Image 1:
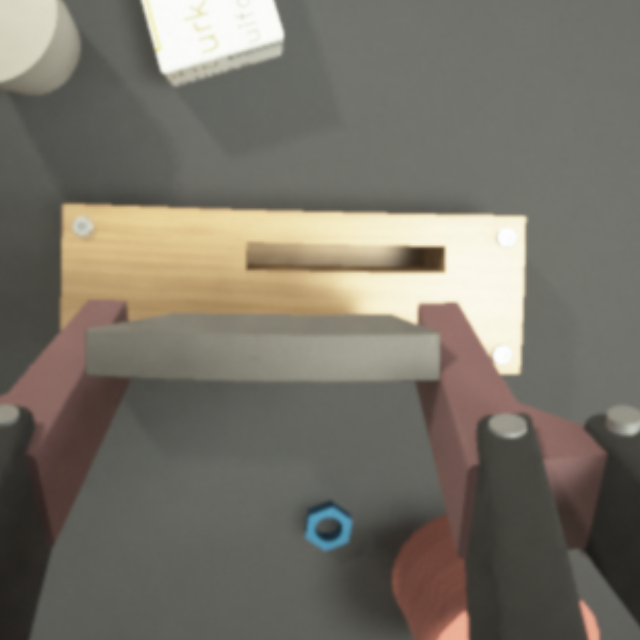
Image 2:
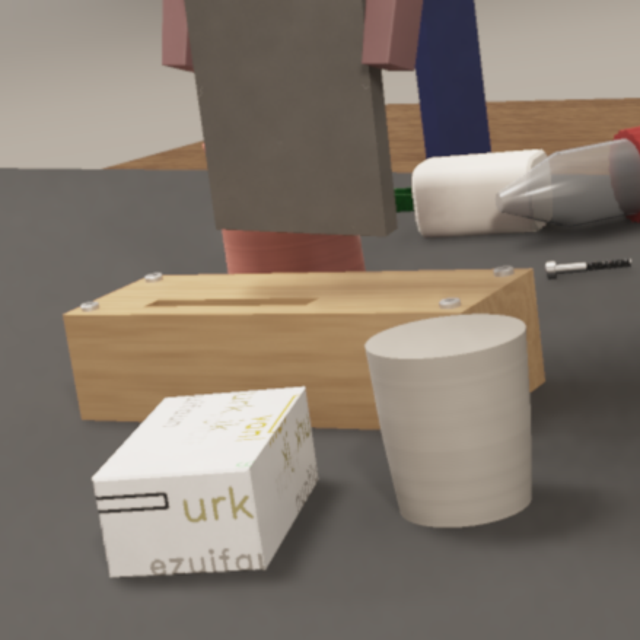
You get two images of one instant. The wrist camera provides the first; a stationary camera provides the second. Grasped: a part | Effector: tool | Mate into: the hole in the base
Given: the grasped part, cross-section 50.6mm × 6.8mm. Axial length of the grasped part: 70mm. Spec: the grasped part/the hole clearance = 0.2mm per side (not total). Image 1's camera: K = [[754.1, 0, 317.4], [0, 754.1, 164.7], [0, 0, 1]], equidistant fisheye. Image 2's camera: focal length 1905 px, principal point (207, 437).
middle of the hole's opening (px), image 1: (347, 258)
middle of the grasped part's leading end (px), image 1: (282, 328)
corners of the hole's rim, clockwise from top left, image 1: (246, 241), (446, 245), (445, 273), (245, 270)
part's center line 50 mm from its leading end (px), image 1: (268, 346)
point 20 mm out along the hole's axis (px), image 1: (357, 263)
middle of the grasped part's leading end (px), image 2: (305, 229)
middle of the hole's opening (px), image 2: (229, 302)
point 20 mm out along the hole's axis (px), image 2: (217, 227)
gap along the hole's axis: 1.54 cm
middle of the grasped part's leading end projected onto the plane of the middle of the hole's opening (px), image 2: (313, 286)
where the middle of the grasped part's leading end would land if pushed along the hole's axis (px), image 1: (281, 319)
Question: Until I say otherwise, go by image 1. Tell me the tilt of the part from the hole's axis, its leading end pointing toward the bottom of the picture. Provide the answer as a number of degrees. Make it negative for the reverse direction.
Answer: +5
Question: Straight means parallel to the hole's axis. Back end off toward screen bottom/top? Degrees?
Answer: Toward screen top, 5°
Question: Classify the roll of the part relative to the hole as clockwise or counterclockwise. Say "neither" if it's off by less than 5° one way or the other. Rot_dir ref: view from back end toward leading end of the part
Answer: neither
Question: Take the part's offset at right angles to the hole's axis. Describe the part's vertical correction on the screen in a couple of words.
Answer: Move it up
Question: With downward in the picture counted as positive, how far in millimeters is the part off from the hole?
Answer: +15.5 mm
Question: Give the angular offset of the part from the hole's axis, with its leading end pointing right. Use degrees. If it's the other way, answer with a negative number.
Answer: +4
